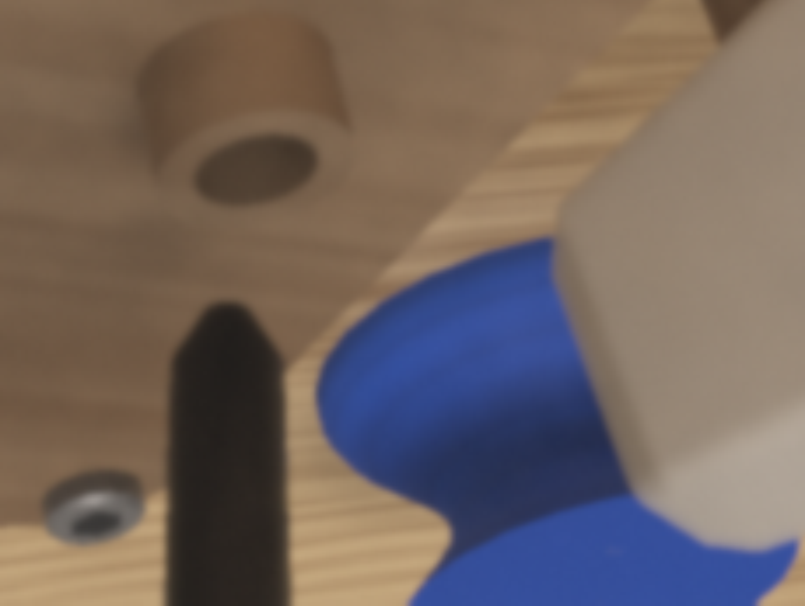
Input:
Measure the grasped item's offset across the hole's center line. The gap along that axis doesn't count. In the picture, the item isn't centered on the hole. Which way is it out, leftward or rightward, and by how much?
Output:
Leftward, 2.7 mm
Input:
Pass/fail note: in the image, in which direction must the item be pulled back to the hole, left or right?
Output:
Right
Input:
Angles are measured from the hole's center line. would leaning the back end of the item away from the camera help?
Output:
yes
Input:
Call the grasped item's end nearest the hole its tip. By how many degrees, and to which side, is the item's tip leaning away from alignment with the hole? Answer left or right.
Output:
8 degrees, right
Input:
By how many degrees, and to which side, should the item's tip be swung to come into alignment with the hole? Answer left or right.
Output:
8 degrees, left
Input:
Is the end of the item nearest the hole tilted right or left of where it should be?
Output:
right
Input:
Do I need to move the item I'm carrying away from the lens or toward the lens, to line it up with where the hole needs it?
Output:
I need to move it toward the lens.
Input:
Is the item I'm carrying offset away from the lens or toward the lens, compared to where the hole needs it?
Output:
It's offset away from the lens.
